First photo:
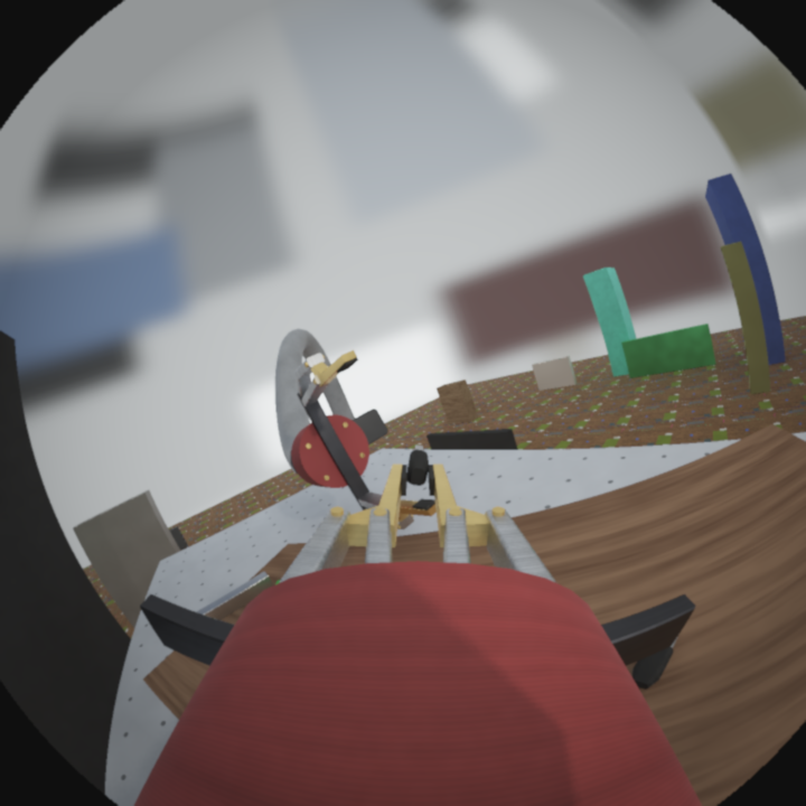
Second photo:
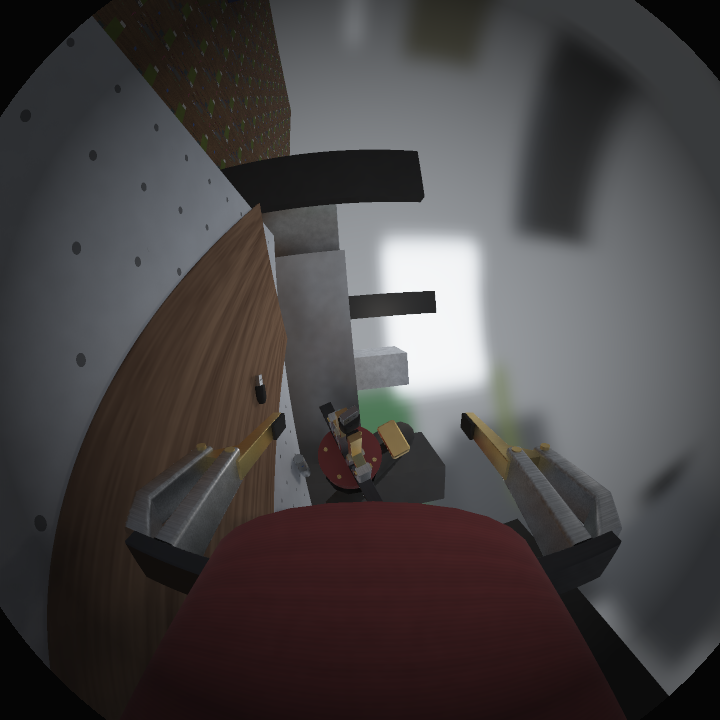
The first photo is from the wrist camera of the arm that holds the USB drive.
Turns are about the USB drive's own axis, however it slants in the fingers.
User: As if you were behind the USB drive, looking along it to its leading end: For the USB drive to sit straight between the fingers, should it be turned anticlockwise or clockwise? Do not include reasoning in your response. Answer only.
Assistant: anticlockwise
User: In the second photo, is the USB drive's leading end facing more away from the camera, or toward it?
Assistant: toward
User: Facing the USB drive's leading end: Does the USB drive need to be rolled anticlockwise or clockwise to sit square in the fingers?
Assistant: clockwise
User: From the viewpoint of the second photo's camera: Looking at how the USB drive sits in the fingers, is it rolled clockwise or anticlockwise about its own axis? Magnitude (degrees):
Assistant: anticlockwise, 10°
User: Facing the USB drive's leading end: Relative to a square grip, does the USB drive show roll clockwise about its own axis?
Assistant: no
